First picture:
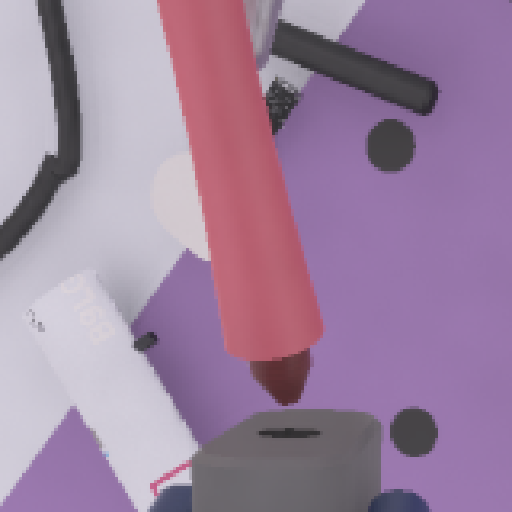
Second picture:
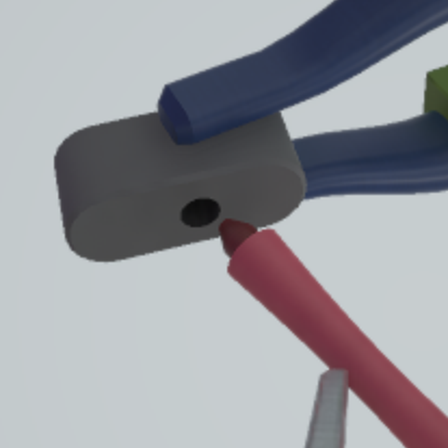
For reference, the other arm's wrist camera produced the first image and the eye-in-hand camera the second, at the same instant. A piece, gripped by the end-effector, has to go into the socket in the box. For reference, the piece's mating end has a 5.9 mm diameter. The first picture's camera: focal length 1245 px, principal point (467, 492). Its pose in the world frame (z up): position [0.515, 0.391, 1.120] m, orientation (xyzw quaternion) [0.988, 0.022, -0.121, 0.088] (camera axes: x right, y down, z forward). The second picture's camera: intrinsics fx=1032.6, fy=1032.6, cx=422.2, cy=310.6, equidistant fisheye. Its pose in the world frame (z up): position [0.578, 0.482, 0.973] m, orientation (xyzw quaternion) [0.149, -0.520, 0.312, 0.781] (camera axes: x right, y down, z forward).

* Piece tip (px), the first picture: (288, 398)
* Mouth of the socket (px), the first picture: (289, 433)
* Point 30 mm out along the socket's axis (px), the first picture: (288, 113)
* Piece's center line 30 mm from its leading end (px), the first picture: (217, 80)
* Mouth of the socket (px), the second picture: (200, 212)
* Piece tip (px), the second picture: (224, 224)
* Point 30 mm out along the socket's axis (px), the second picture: (247, 372)
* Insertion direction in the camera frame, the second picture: [-0.34, -0.76, 0.56]
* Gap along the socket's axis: 3.7 mm
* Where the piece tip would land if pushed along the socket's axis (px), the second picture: (219, 206)
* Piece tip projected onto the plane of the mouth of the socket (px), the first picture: (288, 437)
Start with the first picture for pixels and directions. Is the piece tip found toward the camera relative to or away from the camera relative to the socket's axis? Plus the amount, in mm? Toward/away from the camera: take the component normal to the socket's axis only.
Toward, 3.0 mm
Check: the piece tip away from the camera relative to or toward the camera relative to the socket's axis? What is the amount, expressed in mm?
Toward, 3.0 mm
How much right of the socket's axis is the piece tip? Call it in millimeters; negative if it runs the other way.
-0.1
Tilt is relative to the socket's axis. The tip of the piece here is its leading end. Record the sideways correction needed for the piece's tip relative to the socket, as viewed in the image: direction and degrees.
Left, 11°
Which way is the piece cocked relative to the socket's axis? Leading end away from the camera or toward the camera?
Away
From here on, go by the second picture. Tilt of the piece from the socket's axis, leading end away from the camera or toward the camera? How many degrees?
Toward, 10°
